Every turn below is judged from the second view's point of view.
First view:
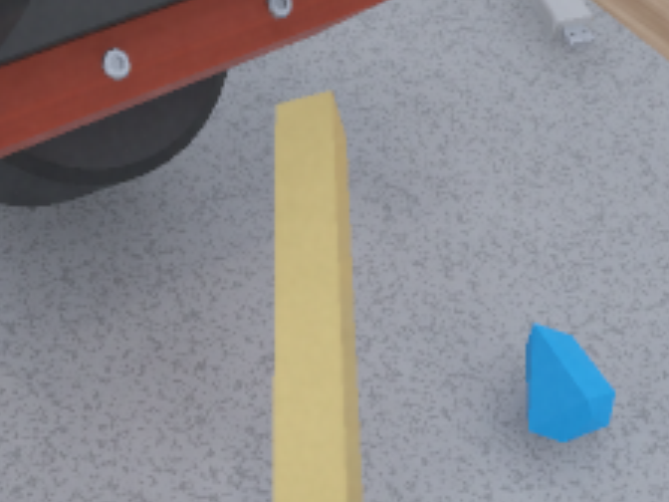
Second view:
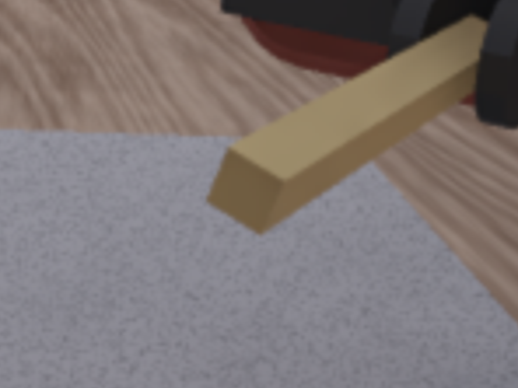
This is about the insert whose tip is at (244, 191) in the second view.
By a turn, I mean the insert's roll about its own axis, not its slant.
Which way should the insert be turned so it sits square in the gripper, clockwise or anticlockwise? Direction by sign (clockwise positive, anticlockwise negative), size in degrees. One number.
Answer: -17

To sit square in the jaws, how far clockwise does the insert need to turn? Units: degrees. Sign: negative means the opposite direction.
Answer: -17
